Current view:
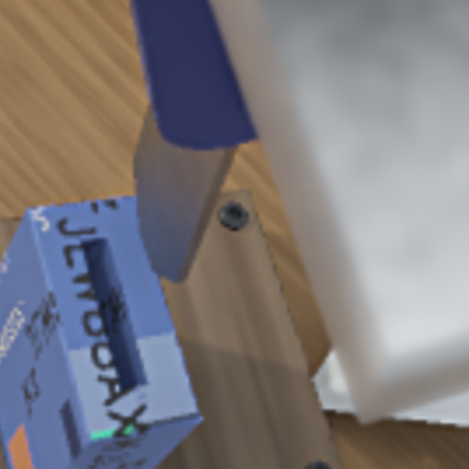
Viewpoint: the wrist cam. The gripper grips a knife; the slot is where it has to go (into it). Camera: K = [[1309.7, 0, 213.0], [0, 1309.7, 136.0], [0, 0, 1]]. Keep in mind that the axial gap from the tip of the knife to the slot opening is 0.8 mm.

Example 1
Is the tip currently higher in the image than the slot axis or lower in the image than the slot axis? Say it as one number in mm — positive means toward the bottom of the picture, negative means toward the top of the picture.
-8.7

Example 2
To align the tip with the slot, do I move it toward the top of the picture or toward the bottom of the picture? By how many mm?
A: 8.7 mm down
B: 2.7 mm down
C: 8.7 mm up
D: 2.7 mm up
A

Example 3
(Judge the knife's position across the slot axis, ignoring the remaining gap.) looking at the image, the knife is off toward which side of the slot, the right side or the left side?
the right side

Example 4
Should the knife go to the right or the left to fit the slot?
It should go to the left.

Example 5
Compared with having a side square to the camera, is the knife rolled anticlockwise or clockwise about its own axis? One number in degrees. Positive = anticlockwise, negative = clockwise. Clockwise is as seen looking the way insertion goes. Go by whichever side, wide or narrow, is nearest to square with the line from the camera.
33

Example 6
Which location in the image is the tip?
(148, 251)

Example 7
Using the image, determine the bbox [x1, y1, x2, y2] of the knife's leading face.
[138, 230, 157, 272]

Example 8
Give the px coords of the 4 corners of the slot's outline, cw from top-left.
(79, 240), (107, 236), (148, 385), (120, 390)

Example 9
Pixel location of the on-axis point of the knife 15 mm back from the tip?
(168, 190)

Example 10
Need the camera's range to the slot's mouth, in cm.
16.7 cm

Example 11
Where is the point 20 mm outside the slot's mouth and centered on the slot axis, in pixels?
(160, 243)

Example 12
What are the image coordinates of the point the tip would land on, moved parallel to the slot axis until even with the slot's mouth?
(146, 253)

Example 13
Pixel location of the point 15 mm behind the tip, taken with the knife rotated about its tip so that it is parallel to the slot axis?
(184, 198)

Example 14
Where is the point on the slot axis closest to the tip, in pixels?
(115, 308)

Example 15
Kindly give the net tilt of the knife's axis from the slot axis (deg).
8°
